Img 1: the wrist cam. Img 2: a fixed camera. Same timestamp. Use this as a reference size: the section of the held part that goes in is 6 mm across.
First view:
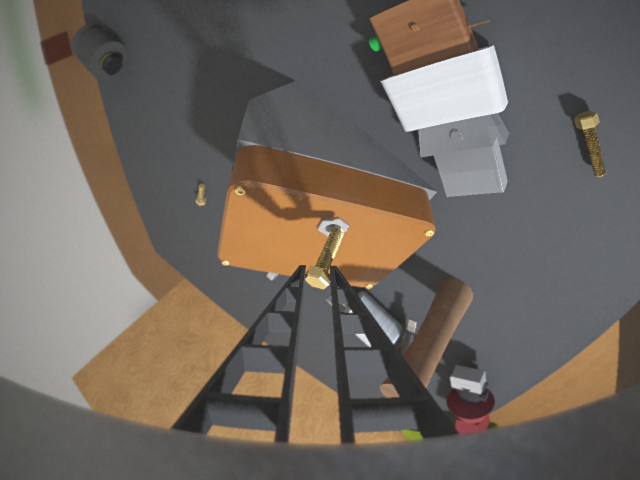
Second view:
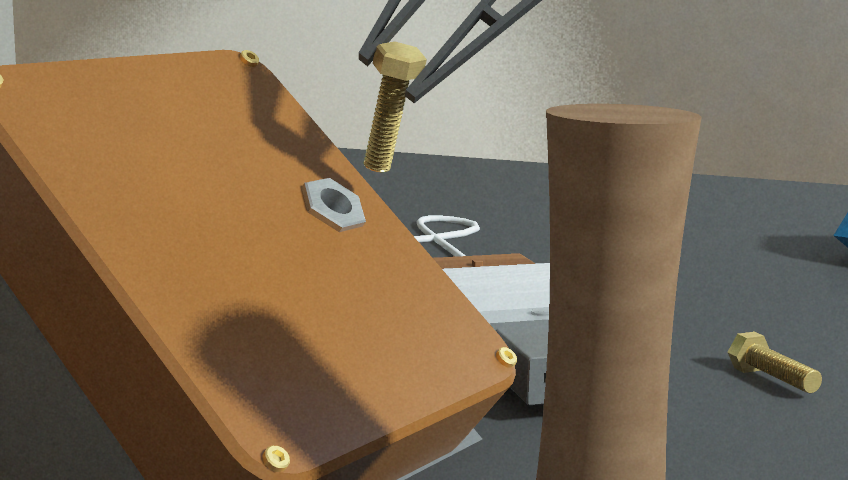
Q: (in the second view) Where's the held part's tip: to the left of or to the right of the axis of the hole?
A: right

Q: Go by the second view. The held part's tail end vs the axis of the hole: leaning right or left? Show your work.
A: Tip at (376, 166)
20 mm back along its center line: (395, 79)
If it were straight, that would be at (423, 97)
The difference has a component of 33.0 px left
At about 4.88 px/mm, that's 33.0 / 4.88 = 6.8 mm
Its tail end leans asin(6.8 / 20) = 20° that way, so its tip points right
Final answer: left

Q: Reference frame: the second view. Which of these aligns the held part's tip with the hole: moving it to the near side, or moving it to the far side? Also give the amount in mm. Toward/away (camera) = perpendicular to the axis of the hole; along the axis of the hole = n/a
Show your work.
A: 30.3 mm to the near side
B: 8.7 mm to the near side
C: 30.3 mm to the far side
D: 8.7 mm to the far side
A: The second view: tip at (376, 166), hole at (336, 200)
The first view: tip at (338, 231), hole at (333, 228)
Let g be the gap along the axis, d the offset away from the second view's camera, and s the offset to the right in the second view
s ≈ 3.1 mm
In the second view it looks 10.9 mm out along the axis: 0.84 g + 0.55 d = 10.9
In the first view it looks 1.1 mm out along the axis: 0.83 g - 0.55 d - 0.06 s = 1.1
Solving: g = 7.3 mm, d = 8.7 mm
Final answer: B

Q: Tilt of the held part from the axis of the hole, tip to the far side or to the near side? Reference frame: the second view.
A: near side

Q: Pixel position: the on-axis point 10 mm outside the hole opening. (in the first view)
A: (333, 246)

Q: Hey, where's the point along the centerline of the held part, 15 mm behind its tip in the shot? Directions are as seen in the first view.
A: (325, 258)

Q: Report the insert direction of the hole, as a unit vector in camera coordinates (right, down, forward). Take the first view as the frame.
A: [0.02, -0.84, 0.54]

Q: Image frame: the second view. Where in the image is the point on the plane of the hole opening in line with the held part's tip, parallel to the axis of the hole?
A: (360, 190)

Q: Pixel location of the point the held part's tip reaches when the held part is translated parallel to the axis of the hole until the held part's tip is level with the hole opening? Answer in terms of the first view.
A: (337, 217)
